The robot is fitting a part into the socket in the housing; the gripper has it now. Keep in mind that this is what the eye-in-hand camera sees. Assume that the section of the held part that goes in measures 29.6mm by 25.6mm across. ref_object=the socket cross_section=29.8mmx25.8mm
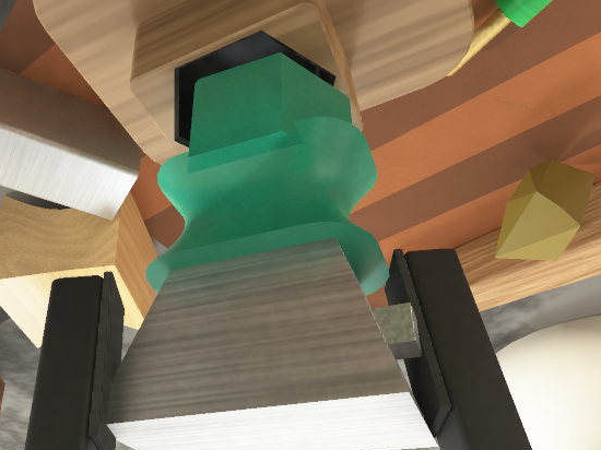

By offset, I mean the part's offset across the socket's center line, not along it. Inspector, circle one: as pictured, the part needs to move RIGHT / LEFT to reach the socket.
Left
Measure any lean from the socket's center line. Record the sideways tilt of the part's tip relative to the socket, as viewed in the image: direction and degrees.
Right, 4°
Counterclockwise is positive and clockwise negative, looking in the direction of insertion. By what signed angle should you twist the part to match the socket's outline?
+2°
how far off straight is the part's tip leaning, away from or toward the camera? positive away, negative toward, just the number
-5°
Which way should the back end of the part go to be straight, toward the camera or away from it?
Toward the camera, by 5°.
